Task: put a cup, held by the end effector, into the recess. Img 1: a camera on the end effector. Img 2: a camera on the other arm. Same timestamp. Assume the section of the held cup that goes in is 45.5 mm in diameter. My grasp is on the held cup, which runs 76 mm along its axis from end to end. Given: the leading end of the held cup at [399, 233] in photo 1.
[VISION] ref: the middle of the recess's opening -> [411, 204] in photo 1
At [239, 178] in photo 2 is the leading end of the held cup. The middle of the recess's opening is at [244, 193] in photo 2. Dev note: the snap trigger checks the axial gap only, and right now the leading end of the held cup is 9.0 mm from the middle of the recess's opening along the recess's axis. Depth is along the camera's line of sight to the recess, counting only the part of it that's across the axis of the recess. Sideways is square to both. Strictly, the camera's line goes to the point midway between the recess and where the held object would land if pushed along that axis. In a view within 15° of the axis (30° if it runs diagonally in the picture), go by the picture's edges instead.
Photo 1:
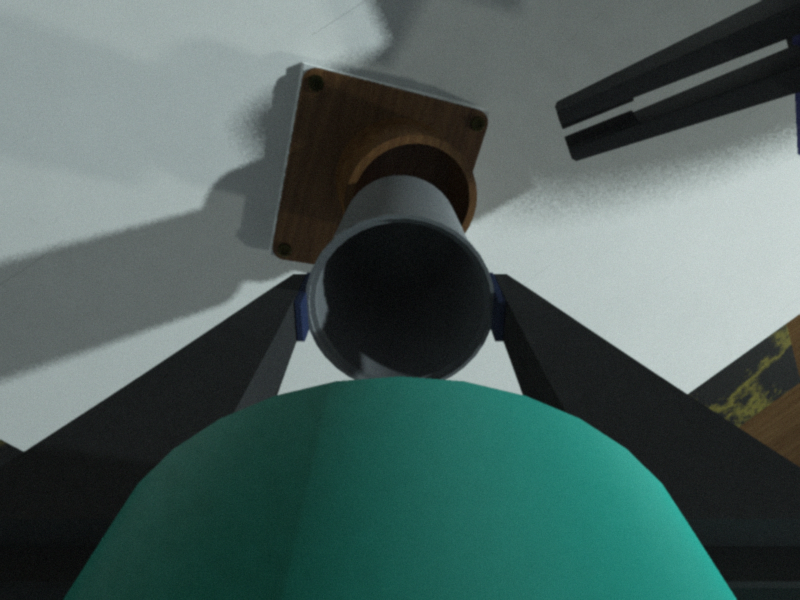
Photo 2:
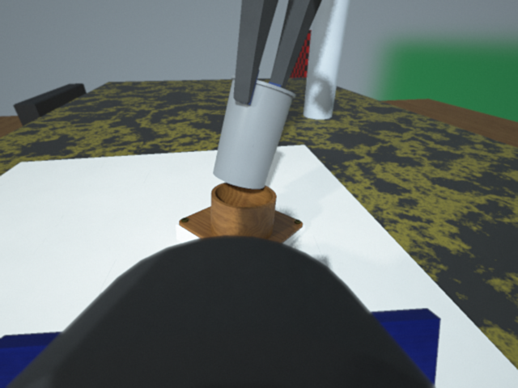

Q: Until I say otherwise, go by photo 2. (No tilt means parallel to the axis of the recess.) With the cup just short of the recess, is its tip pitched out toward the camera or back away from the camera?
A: Out toward the camera
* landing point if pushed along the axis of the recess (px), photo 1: [395, 225]
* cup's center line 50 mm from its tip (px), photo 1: [399, 275]
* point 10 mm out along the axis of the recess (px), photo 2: [244, 182]
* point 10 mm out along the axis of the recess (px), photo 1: [417, 212]
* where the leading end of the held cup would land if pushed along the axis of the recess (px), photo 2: [238, 188]
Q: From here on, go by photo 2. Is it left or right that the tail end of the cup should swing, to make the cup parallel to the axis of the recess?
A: left
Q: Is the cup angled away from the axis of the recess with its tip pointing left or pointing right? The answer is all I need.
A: left
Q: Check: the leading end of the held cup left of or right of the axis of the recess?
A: left
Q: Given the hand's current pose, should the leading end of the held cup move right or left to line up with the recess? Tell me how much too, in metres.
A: right, 0.005 m
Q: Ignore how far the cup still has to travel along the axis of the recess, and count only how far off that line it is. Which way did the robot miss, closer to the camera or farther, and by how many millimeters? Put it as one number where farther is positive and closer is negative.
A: +10 mm
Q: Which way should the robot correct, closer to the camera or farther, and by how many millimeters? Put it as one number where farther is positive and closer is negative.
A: -10 mm
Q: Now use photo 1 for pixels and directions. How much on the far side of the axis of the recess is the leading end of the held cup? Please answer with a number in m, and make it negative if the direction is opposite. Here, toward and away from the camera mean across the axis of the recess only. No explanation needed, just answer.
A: 0.004
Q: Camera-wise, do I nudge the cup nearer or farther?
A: nearer
